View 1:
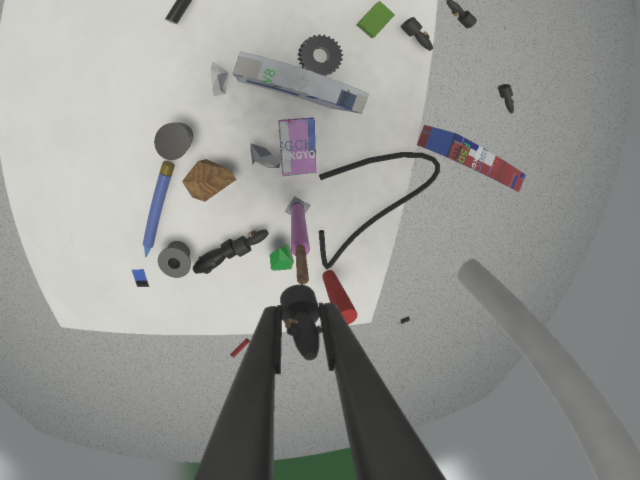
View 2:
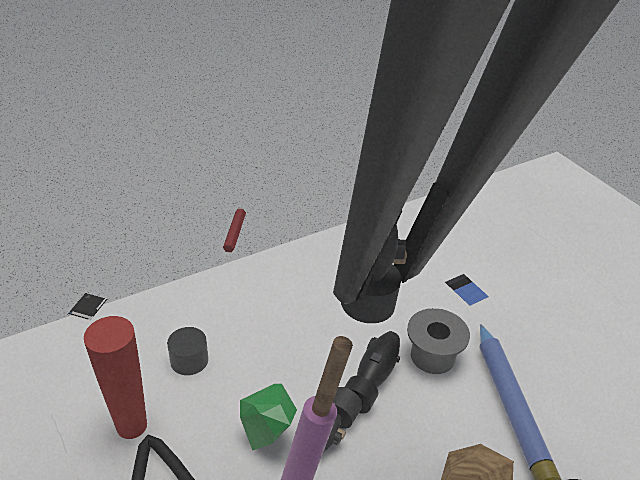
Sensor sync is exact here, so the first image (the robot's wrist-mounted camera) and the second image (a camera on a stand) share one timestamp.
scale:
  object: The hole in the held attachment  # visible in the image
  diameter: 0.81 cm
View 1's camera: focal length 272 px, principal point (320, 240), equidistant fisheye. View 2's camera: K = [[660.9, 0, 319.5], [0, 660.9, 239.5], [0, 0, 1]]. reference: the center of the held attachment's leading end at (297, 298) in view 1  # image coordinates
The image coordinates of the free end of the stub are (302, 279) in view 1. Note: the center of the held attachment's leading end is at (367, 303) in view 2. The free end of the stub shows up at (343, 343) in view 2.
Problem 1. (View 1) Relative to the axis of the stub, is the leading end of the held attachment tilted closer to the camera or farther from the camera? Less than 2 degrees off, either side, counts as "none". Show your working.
Leading end at (297, 298)
30 mm back along its center line: (306, 339)
If it were straight, that would be at (299, 337)
The difference has a component of 2.7 px farther from the camera
At about 1.52 px/mm, that's 2.7 / 1.52 = 1.8 mm
Its tail end leans asin(1.8 / 30) = 3° that way, so its leading end points closer to the camera
=> Closer
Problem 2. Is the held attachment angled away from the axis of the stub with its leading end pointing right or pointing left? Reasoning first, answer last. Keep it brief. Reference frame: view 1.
Leading end at (297, 298)
30 mm back along its center line: (306, 339)
If it were straight, that would be at (299, 337)
The difference has a component of 6.7 px right
At about 2.21 px/mm, that's 6.7 / 2.21 = 3.0 mm
Its tail end leans asin(3.0 / 30) = 6° that way, so its leading end points left
=> Left
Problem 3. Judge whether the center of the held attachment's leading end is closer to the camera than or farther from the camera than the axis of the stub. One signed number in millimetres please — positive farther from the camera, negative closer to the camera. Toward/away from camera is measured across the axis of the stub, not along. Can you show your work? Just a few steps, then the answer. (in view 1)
View 1: leading end at (297, 298), stub at (302, 279)
View 2: leading end at (367, 303), stub at (343, 343)
Let g be the gap along the axis, d the offset away from view 1's camera, and s the offset to the right in view 1
s ≈ -3.8 mm
In view 1 it looks 10.1 mm out along the axis: 0.54 g + 0.84 d + 0.02 s = 10.1
In view 2 it looks 3.7 mm across the axis (right is positive): -0.79 d - 0.61 s = 3.7
Solving: g = 21.6 mm, d = -1.7 mm
=> -1.7
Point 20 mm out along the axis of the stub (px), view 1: (304, 298)
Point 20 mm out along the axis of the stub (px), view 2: (355, 306)
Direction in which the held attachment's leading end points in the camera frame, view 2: [-0.09, 0.76, 0.65]
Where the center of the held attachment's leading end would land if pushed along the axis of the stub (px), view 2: (353, 343)
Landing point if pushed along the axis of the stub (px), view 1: (296, 277)
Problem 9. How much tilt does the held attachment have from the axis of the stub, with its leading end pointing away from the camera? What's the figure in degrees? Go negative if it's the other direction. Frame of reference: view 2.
3
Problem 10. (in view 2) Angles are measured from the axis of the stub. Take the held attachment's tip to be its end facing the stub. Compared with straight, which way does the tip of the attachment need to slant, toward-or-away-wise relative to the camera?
Toward the camera
